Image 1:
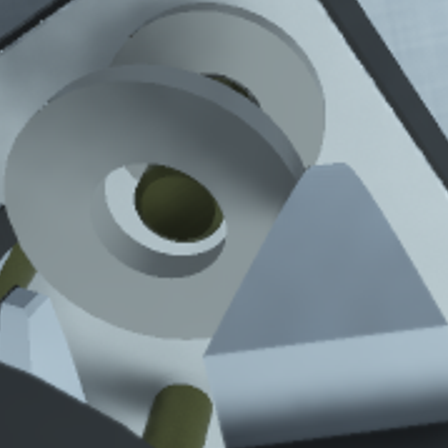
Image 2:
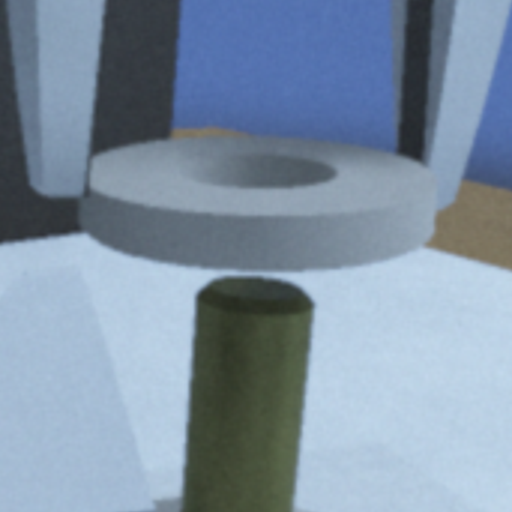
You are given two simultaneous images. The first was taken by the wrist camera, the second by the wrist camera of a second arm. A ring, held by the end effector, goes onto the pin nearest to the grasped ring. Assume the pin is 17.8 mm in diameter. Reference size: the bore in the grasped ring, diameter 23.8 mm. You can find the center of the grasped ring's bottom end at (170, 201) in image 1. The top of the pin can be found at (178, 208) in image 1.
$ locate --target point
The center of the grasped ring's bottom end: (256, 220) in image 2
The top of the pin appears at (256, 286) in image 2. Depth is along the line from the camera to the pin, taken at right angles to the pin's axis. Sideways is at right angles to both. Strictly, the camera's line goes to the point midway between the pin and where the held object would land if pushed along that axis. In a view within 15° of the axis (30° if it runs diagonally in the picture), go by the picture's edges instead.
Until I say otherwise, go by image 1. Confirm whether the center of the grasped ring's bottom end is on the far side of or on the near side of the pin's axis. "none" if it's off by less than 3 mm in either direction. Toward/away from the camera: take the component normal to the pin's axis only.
near side
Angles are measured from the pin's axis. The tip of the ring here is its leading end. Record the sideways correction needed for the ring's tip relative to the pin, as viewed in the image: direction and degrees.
Left, 3°
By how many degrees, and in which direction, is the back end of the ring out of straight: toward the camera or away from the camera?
4°, away from the camera
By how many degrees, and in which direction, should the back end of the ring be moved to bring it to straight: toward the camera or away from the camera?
4°, toward the camera
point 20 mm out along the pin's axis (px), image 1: (156, 261)
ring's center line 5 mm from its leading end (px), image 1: (163, 215)
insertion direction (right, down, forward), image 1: [-0.07, -0.52, 0.85]
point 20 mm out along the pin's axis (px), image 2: (268, 152)
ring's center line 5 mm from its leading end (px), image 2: (257, 188)
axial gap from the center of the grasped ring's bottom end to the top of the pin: 8.8 mm
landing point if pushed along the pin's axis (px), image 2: (251, 276)
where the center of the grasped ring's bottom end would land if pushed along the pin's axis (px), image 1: (179, 180)
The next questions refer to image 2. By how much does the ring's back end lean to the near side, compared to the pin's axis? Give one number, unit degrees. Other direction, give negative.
+4
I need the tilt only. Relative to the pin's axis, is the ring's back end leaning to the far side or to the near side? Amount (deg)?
4° to the near side
